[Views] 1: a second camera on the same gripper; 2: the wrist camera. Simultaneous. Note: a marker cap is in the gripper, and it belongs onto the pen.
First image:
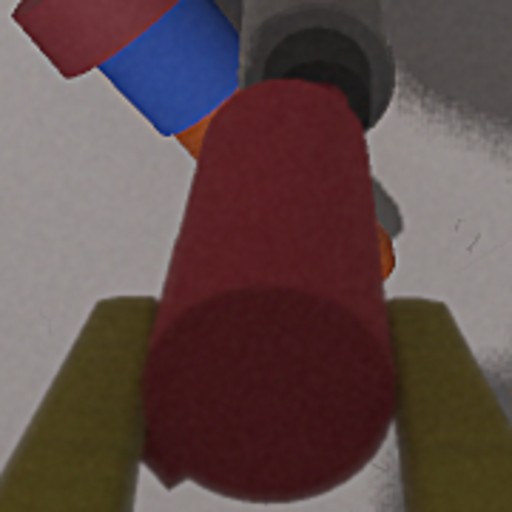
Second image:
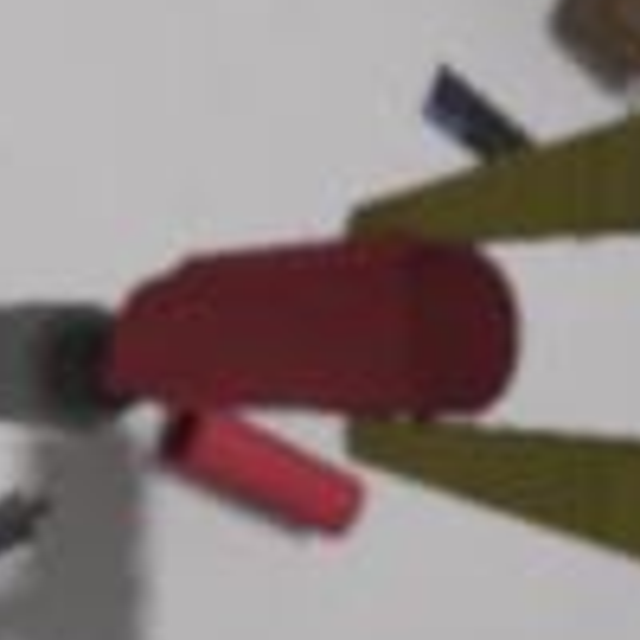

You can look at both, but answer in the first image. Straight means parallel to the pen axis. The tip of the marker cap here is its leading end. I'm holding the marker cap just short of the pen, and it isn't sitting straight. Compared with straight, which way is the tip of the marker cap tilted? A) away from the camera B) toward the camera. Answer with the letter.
A

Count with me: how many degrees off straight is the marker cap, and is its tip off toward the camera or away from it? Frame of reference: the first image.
4 degrees, away from the camera.

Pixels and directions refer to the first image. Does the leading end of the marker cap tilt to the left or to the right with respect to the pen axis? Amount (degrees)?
right, 1 degree
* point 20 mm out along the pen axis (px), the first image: [327, 211]
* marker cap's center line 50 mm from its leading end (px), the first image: [268, 391]
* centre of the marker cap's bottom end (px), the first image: [284, 158]

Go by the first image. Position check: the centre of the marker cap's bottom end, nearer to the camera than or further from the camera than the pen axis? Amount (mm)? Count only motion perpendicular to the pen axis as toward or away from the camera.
further, 0.2 mm
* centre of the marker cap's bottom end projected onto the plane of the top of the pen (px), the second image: [143, 340]
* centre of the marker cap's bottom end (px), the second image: [168, 341]
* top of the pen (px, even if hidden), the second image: [145, 370]

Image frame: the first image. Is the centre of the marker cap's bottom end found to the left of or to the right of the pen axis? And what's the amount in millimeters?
left, 4.0 mm
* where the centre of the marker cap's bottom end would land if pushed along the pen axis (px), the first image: [284, 134]
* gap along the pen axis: 6.6 mm
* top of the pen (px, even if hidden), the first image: [321, 131]
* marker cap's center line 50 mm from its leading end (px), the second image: [456, 332]

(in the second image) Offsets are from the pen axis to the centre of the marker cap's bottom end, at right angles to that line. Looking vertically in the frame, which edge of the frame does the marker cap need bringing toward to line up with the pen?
The bottom edge

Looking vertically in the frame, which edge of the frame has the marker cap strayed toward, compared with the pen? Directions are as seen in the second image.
The top edge

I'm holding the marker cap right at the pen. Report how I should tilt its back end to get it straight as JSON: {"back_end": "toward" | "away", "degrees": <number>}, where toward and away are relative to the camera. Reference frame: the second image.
{"back_end": "toward", "degrees": 4}

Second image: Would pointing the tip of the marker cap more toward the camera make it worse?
Yes

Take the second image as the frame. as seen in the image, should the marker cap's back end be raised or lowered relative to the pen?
it should be lowered.

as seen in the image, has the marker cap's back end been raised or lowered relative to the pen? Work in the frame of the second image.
it's been raised.
